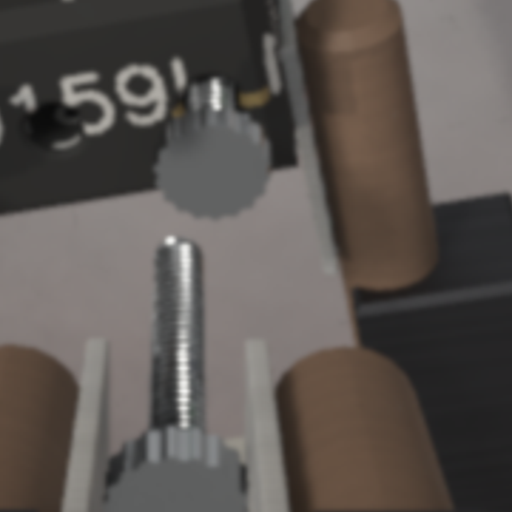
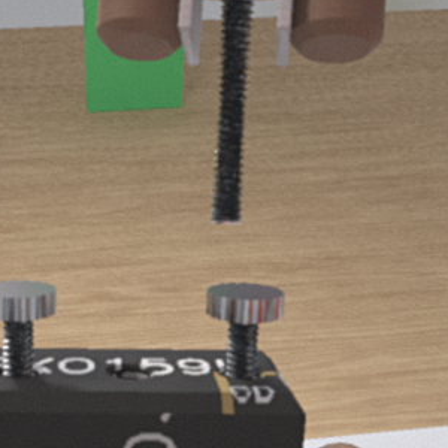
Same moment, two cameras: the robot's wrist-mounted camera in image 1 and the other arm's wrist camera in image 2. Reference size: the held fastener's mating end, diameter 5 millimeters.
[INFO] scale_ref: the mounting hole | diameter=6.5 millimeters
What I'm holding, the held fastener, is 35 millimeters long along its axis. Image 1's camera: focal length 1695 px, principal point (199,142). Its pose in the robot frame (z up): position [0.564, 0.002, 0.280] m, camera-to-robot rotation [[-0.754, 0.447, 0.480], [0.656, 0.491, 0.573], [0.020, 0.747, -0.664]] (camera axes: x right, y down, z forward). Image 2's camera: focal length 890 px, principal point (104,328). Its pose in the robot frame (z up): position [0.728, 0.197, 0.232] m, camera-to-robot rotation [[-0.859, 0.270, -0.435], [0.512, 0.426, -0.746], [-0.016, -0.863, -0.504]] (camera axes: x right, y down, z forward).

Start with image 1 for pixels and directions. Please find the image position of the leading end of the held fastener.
(178,256)
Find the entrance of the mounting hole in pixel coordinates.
(54,130)
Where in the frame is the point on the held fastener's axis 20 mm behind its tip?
(177,388)
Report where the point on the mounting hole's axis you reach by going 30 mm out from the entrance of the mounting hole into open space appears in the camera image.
(34,304)
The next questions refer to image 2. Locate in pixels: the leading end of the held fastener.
(225,222)
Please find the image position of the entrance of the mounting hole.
(130,371)
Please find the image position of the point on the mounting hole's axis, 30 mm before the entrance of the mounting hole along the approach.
(134,179)
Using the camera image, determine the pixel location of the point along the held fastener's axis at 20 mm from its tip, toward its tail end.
(233,83)
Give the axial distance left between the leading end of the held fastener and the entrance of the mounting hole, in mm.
24.0 mm
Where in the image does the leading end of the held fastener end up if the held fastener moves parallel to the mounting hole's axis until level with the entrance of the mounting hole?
(218,375)
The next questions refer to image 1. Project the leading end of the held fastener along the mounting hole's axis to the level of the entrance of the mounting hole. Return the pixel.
(179,121)
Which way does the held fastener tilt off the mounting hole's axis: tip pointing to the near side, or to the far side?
Far side
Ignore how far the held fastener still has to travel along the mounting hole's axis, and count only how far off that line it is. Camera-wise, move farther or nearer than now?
Farther
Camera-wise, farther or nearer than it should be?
Nearer
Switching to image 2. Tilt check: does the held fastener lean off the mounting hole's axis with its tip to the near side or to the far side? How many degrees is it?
Near side, 2.3°
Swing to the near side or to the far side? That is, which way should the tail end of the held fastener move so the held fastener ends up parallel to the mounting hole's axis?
Near side
